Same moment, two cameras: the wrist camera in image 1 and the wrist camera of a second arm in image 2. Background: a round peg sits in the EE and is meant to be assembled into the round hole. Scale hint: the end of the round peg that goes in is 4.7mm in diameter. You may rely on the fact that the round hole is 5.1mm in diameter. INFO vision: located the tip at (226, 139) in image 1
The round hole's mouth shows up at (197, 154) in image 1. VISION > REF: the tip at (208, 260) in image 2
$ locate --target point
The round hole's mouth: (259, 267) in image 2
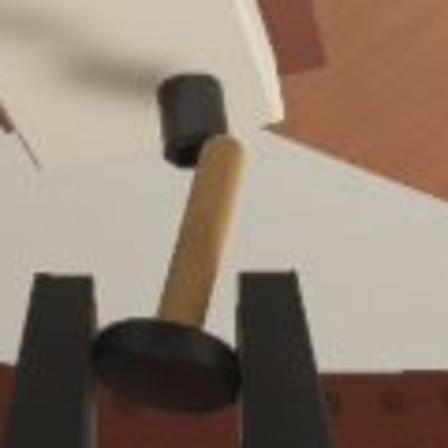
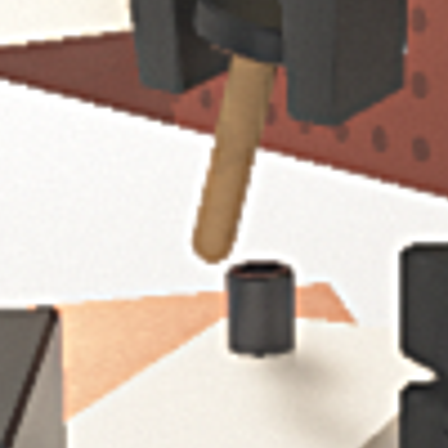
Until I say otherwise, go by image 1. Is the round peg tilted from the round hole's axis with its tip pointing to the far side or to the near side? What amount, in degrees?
2° to the far side
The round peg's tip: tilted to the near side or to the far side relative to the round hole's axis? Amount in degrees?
2° to the far side
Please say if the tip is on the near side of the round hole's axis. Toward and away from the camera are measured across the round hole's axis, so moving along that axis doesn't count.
Yes
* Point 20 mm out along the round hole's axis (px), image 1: (218, 315)
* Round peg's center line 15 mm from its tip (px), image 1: (196, 258)
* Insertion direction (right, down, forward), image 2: [0.03, 0.99, 0.10]
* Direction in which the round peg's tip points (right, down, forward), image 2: [-0.22, 0.93, 0.30]
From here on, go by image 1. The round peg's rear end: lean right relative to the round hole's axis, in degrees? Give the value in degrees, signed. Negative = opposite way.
-18
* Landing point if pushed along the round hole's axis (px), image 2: (209, 275)
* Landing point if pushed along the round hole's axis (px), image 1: (225, 127)
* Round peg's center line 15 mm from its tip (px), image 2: (238, 133)
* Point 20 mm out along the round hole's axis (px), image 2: (254, 84)
